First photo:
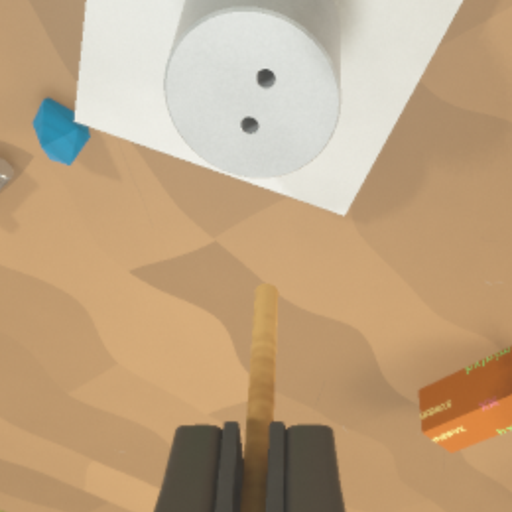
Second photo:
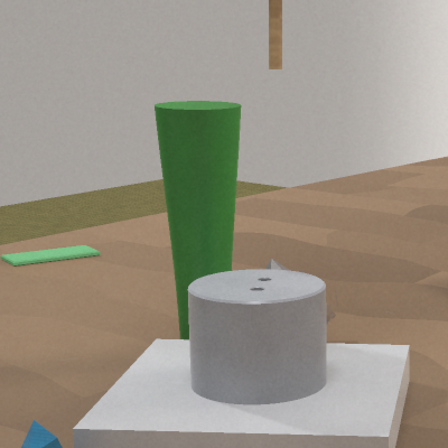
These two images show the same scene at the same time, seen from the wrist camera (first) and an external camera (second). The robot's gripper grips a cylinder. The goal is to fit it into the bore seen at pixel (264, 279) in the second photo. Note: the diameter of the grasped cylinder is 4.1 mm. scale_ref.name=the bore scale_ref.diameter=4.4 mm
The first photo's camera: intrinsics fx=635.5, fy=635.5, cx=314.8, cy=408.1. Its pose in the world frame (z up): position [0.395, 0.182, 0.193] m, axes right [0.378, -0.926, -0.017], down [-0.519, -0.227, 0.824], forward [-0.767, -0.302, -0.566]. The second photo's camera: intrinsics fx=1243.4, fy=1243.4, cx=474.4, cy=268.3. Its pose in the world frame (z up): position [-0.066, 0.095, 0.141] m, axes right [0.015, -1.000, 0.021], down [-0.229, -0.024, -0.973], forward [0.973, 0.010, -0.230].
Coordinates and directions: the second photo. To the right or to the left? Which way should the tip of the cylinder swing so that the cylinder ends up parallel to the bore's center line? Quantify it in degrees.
1 deg right

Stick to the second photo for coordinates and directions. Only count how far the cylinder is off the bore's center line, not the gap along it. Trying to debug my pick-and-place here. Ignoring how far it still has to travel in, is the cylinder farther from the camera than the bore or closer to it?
Closer

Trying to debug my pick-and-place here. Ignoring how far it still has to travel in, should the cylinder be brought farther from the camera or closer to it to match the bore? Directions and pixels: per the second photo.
Farther

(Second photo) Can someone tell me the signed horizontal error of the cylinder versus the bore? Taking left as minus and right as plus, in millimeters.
+4.5 mm

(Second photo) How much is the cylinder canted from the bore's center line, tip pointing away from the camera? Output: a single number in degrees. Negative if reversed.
-4

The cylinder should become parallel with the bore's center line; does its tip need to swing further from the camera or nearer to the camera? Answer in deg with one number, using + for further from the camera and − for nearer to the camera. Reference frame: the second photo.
4
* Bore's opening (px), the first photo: (265, 79)
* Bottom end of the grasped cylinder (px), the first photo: (266, 292)
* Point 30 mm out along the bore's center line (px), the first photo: (257, 156)
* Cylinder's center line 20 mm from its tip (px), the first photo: (262, 377)
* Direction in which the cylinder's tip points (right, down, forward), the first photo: [-0.01, -0.78, 0.62]
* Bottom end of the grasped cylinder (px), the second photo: (275, 69)
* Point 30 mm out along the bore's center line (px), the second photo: (262, 185)
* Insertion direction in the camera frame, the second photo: [-0.02, 0.97, 0.23]
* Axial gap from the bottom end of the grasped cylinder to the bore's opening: 66.2 mm
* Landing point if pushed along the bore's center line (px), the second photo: (278, 280)
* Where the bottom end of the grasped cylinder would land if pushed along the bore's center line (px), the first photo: (283, 90)

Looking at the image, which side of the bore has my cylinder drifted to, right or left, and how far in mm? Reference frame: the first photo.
Right, 4.4 mm

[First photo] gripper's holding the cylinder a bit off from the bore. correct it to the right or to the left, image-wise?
to the left
